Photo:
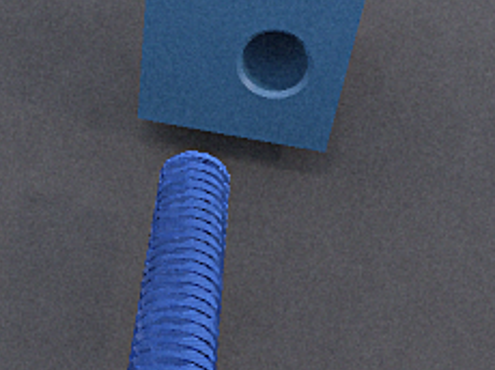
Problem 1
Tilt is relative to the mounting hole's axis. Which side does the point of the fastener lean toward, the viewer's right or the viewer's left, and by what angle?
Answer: The viewer's left, 5°

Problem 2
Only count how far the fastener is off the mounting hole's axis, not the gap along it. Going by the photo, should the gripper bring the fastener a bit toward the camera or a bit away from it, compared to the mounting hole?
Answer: A bit toward the camera, 10.0 mm.

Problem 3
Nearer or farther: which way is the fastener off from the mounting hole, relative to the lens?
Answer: Farther

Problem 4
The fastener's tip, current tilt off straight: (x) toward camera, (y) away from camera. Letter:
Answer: x

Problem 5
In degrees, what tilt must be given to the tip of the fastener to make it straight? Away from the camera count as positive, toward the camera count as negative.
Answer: +4°

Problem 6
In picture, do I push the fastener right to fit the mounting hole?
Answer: Yes
